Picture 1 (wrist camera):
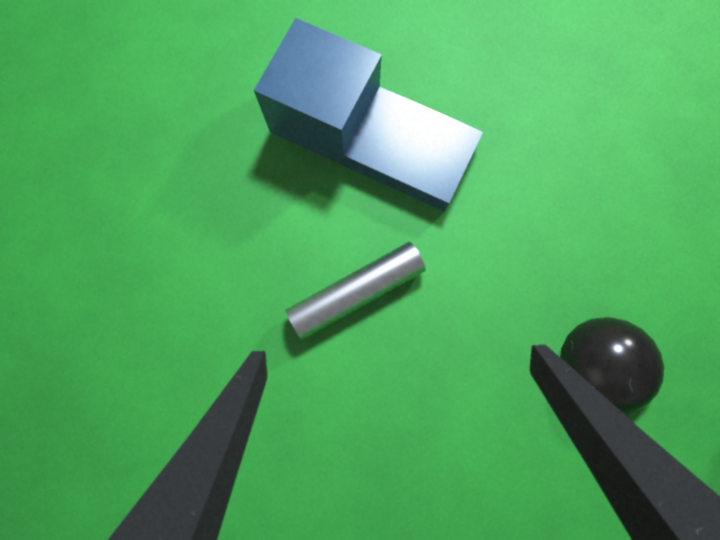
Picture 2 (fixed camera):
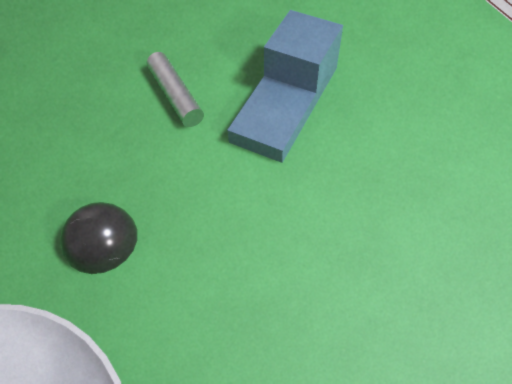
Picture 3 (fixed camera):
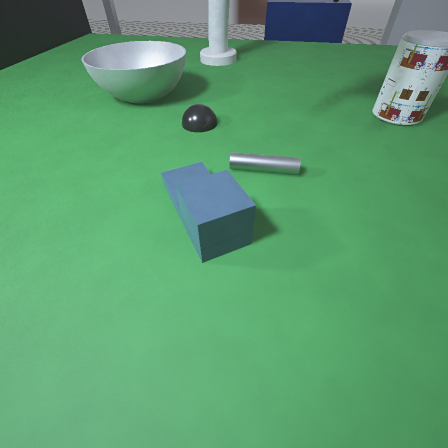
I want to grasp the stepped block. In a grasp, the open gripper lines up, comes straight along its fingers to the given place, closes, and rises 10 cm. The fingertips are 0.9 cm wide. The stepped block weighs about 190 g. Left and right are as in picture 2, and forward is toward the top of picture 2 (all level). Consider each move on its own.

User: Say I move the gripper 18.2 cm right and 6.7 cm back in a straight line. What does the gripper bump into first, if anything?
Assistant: Nothing

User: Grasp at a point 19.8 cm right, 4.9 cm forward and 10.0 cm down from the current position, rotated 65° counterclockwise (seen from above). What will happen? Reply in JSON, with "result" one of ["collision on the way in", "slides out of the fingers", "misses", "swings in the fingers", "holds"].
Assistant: {"result": "misses"}

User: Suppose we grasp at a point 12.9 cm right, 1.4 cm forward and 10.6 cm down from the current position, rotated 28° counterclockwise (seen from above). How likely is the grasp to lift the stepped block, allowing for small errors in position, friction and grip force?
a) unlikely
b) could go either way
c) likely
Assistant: a

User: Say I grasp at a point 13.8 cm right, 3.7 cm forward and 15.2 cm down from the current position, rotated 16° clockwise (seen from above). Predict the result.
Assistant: A finger hits the stepped block on the way in.

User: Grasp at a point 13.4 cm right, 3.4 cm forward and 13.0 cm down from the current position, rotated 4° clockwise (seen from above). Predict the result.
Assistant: It slips out as the fingers close.

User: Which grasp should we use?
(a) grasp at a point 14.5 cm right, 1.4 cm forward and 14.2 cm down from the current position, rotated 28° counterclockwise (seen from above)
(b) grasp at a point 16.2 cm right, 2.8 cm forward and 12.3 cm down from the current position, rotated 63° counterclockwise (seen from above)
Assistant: (b)
